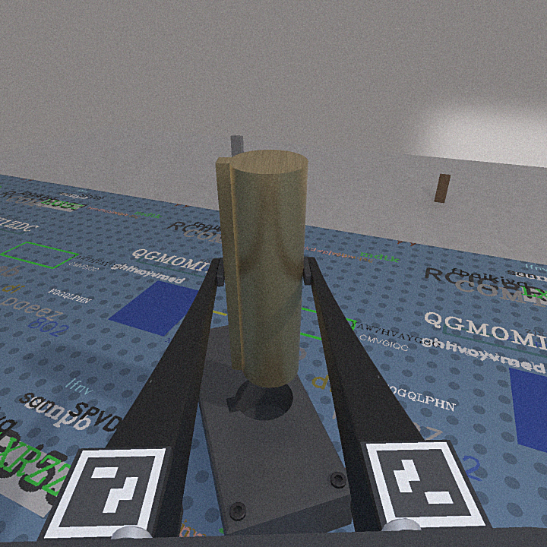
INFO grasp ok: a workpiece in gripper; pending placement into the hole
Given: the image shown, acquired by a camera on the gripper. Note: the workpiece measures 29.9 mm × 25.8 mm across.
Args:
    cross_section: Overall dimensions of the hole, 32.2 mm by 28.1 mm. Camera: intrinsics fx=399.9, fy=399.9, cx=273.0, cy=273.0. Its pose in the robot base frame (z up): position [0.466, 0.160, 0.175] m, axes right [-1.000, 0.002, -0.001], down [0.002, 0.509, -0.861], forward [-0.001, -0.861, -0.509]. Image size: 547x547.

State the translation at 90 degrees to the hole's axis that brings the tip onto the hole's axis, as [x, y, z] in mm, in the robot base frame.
[3.0, -2.0, 0.0]
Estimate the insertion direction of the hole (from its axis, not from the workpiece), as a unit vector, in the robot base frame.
[0.00, 0.00, -1.00]
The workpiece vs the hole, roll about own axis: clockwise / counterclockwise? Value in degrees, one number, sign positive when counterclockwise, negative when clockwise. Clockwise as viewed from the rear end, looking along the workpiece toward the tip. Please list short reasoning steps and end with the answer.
Across its tip, its midline runs from [237, 364] to [303, 366]
Matched to the hole, that would run from [238, 372] to [301, 358]
So it's rolled about 20° clockwise
=> -20
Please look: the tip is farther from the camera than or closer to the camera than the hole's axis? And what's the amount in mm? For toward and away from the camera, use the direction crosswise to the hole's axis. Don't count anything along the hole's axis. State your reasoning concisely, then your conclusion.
Tip at [270, 365], hole at [264, 396]
Gap along the axis ≈ 22.4 mm
Pushed straight in, it lands at [270, 400]
Its miss has a component of 3.3 px closer to the camera
Scale that way ≈ 1.6 px/mm
Offset = 3.3 / 1.6 = 2.1 mm
=> 2.1 mm closer
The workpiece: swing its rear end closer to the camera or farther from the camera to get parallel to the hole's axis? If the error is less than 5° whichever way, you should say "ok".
ok
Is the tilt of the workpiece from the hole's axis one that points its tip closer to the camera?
No
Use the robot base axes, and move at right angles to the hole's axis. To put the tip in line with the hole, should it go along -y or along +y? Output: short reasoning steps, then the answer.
Move right ≈ -3.0 mm, along [-1.00, -0.02, 0.00]
Move farther from the camera ≈ 2.0 mm, along [0.02, -1.00, 0.00]
y: -3.0 × -0.02 + 2.0 × -1.0 = -1.9 mm
=> -y
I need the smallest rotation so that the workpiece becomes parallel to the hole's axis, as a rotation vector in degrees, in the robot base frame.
[2, 0, 0]
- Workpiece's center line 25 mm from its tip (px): [270, 323]
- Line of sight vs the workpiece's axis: 44°
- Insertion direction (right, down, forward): [0.00, 0.86, 0.51]
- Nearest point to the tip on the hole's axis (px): [263, 362]
